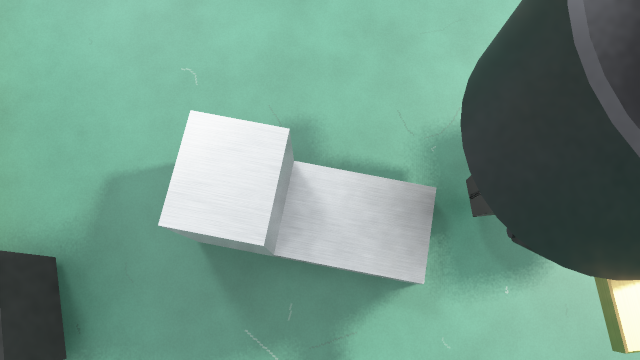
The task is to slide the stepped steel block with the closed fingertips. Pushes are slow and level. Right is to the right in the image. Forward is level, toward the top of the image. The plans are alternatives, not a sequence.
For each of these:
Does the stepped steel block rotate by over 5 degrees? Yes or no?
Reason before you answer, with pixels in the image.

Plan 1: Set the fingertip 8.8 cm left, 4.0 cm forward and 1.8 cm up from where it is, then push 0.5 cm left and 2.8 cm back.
Center of mass: (275, 201)
Path: (297, 101) to (284, 161)
Looking along the push, its line passes 0.1 cm left of the center of mass.
That leaves almost no lever to turn it.
Answer: No

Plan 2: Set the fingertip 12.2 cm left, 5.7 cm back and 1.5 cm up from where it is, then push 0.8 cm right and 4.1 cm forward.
Center of mass: (275, 201)
Path: (208, 326) to (232, 225)
Looking along the push, its line passes 1.5 cm left of the center of mass.
Pushing on the left turns it clockwise.
Answer: Yes

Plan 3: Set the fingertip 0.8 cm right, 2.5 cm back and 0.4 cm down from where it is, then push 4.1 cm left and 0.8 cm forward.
Center of mass: (275, 201)
Path: (503, 251) to (414, 234)
The line of the push goes through the center of mass.
That leaves almost no lever to turn it.
Answer: No
